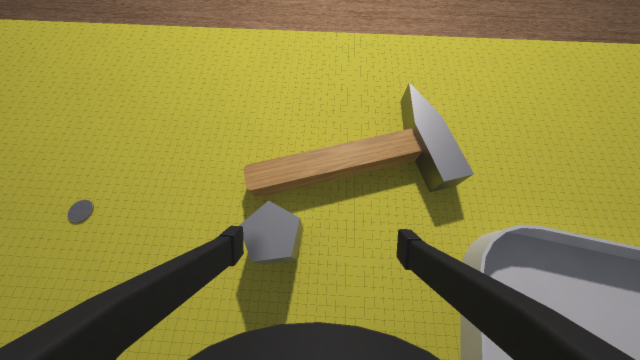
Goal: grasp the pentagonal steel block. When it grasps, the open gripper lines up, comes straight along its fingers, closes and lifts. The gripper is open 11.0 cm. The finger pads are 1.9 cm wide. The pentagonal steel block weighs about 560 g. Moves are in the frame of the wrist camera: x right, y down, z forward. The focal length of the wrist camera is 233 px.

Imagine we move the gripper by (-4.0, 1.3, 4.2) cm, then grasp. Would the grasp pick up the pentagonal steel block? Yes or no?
Yes

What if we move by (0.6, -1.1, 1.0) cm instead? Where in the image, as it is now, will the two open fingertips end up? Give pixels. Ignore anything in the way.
(255, 222) and (400, 225)

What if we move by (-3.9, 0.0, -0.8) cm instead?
(182, 243) and (343, 246)

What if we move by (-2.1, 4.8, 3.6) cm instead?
(233, 284) and (359, 287)

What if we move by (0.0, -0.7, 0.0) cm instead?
(243, 230) and (397, 233)
